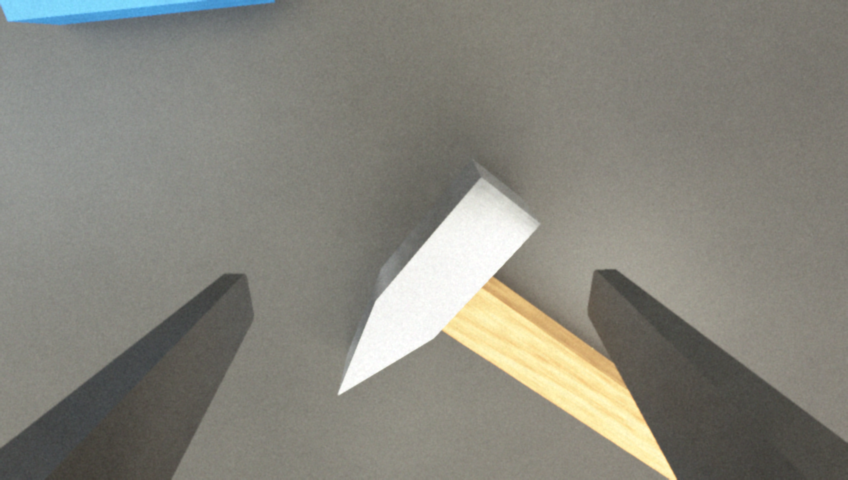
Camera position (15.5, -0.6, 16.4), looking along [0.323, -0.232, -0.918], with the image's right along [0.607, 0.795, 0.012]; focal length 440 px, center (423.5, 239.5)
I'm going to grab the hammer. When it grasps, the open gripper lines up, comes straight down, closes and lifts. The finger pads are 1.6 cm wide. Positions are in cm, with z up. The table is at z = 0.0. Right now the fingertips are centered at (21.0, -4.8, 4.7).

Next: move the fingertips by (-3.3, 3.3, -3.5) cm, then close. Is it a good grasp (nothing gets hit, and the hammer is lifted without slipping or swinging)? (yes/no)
no
